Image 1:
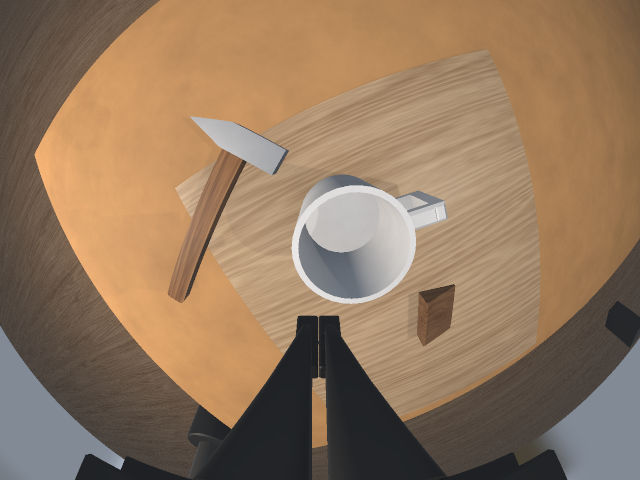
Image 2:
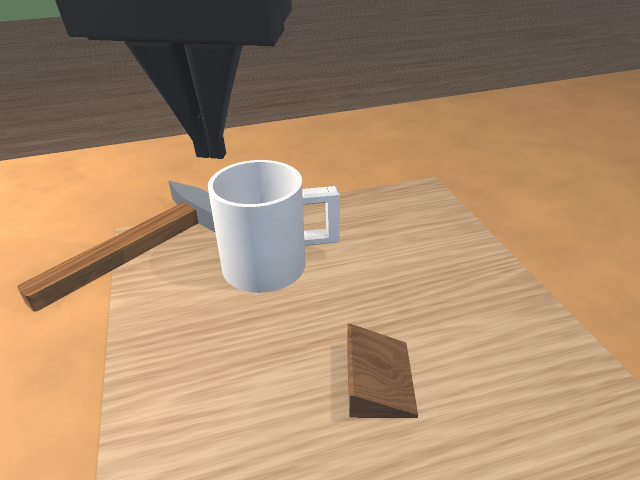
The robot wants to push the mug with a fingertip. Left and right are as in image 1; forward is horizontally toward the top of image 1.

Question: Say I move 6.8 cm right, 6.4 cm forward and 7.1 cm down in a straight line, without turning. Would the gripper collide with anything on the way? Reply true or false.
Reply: true
